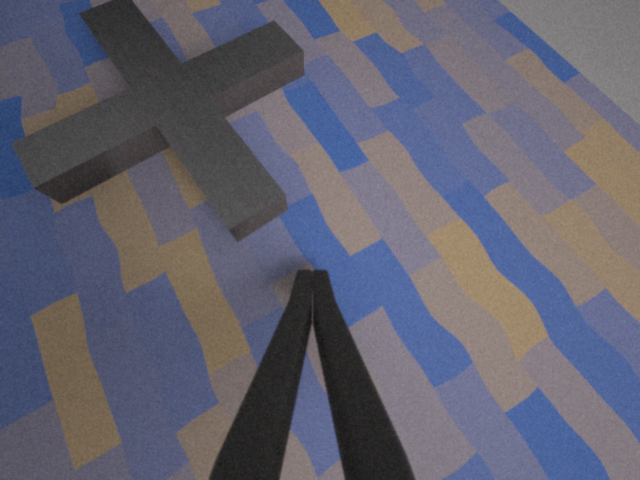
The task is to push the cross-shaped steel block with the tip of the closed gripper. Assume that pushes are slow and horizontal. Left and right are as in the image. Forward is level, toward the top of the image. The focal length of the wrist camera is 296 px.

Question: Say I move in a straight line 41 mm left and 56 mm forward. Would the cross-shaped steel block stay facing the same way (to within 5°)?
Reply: Yes.

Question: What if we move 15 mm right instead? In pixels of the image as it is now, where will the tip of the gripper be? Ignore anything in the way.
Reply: [350, 283]
